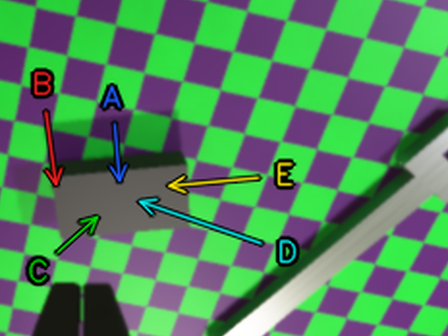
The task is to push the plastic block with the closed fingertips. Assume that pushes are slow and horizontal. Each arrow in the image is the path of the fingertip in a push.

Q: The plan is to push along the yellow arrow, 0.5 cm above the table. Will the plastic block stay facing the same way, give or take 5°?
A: Yes
